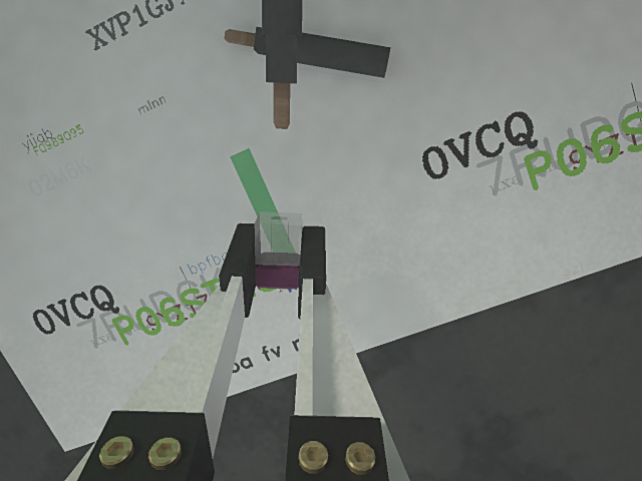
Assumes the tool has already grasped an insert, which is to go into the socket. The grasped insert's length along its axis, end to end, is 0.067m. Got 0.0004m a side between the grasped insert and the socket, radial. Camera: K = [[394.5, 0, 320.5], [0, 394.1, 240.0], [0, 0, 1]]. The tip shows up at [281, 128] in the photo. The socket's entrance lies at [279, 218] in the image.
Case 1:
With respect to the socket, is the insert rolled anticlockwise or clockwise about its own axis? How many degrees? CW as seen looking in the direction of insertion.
Unclear from this view: somewhere between 6 degrees clockwise and 23 degrees anticlockwise. A closer look or another angle would help.
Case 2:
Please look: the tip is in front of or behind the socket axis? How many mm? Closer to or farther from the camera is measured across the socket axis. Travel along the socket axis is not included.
4 mm behind
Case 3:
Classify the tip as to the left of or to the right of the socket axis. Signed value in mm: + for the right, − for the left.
0
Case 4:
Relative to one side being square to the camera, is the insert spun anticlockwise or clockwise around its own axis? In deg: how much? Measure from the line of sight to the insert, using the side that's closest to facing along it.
Unclear from this view: somewhere between 17 degrees clockwise and 12 degrees anticlockwise. A closer look or another angle would help.
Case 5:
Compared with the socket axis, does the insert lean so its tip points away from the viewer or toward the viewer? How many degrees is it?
0 degrees
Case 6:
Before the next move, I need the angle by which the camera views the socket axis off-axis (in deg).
72
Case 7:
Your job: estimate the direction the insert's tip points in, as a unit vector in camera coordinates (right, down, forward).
[-0.04, 0.93, 0.36]
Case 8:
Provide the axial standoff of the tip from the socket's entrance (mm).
28
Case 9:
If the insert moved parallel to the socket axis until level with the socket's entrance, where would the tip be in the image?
[281, 214]
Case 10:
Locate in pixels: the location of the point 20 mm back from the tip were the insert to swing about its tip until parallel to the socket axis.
[282, 58]
